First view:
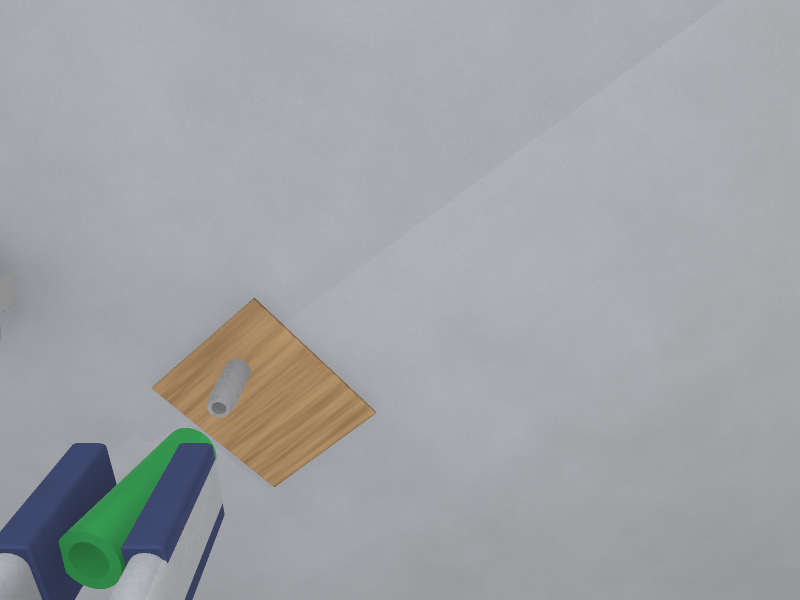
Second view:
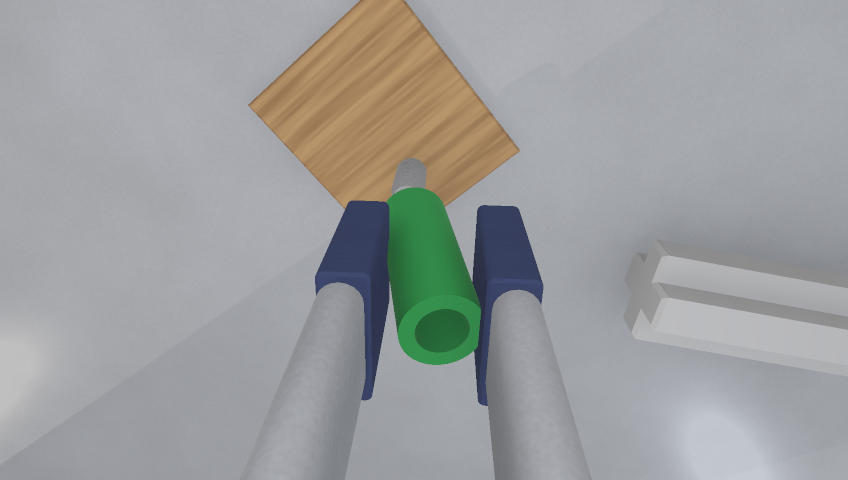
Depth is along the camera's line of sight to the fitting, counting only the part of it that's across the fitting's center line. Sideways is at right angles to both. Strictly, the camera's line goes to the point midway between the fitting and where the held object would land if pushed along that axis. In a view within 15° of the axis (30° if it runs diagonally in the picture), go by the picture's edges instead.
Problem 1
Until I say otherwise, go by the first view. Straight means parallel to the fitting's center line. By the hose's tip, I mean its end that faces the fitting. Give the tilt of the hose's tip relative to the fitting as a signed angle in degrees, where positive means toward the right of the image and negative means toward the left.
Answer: +12°

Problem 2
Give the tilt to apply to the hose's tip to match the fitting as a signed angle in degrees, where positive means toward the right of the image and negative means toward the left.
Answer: -12°

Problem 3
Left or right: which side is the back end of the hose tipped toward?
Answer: Left

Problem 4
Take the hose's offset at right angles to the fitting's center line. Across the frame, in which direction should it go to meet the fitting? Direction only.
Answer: right

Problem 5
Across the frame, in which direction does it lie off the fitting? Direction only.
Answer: left

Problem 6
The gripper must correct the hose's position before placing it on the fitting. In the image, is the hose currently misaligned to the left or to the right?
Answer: To the left

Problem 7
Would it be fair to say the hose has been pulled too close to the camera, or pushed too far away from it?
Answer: pushed

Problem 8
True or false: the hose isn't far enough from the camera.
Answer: False
